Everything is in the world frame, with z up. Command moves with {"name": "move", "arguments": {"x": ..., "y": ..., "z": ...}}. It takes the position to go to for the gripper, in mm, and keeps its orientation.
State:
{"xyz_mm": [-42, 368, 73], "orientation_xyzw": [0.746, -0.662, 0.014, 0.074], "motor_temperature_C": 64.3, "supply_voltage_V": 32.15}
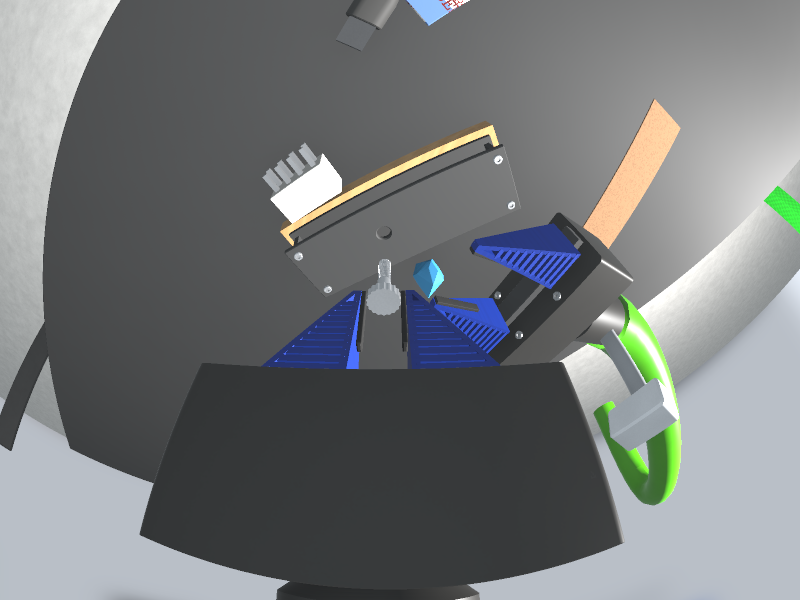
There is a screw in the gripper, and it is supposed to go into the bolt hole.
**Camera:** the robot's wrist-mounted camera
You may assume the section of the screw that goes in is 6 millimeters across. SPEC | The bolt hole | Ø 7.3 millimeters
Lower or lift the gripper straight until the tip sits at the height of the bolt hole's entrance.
{"name": "move", "arguments": {"x": -42, "y": 368, "z": 56}}
